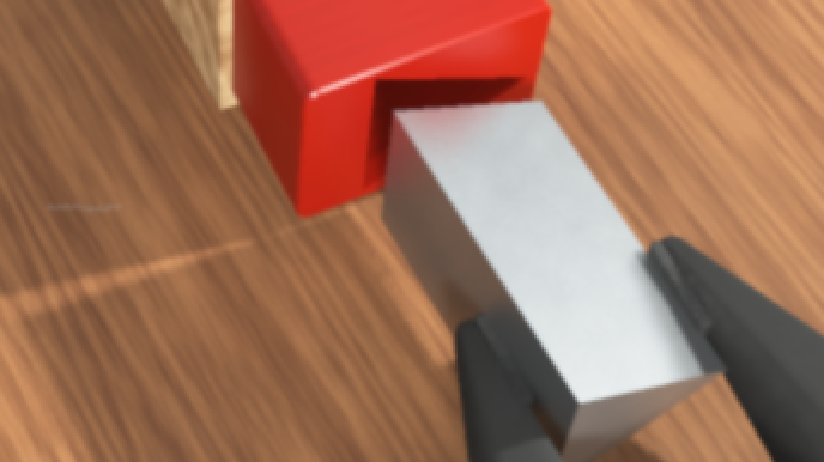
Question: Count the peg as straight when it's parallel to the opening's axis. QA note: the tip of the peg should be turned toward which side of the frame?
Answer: Right
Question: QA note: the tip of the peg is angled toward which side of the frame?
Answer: Left
